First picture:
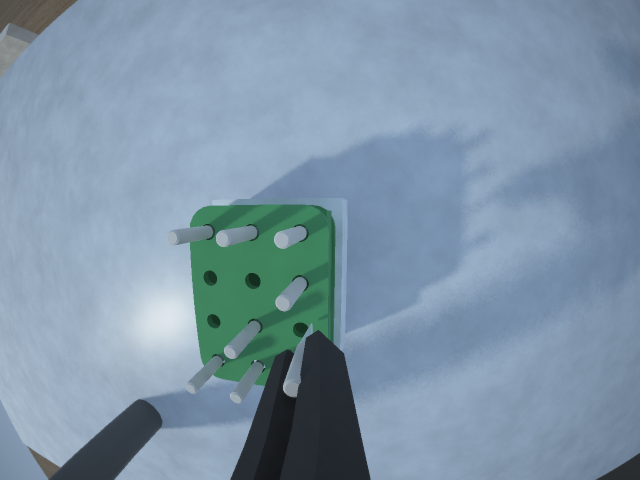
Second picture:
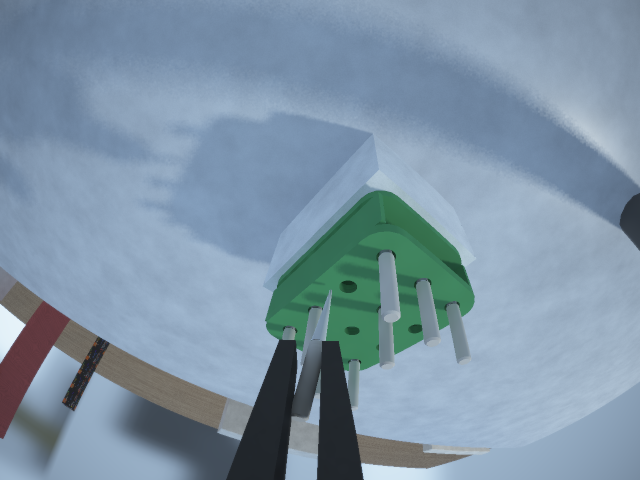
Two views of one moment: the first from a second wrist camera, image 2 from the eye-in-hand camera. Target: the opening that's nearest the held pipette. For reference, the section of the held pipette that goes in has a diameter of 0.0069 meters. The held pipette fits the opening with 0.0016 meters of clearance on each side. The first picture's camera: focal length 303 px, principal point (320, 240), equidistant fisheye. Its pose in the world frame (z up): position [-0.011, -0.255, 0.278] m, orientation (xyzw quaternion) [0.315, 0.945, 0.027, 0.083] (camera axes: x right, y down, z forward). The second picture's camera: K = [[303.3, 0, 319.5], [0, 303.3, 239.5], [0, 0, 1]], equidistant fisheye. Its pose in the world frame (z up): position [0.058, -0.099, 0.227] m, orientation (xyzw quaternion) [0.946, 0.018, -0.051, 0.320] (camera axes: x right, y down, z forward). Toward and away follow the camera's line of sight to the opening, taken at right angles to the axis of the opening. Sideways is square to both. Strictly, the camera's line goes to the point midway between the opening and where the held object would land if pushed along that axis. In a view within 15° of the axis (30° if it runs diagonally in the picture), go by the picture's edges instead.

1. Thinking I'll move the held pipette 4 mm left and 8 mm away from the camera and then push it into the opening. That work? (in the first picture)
No. Swing the held pipette's back end 2.9° left and 4.4° away from the camera, pivoting on its tip. Then make that move, and guide it straight in.
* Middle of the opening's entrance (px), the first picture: (300, 330)
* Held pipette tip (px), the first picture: (311, 324)
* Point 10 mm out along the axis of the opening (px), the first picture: (297, 336)
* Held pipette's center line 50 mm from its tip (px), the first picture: (301, 361)
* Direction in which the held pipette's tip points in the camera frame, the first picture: [0.06, -0.05, 1.00]
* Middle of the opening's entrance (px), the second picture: (348, 286)
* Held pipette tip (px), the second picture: (330, 290)
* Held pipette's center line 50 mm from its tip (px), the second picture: (310, 370)
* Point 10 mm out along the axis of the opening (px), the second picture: (347, 300)
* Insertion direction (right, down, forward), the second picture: [0.11, -0.60, 0.79]
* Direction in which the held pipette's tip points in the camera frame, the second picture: [0.20, -0.59, 0.78]
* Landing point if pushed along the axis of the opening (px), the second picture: (331, 285)
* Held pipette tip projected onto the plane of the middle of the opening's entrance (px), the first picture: (312, 322)
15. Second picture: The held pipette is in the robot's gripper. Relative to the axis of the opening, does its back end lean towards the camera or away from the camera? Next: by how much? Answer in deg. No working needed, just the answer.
Towards, 0.4°
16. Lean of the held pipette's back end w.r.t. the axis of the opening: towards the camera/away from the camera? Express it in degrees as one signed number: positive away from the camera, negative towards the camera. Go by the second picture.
-0.4
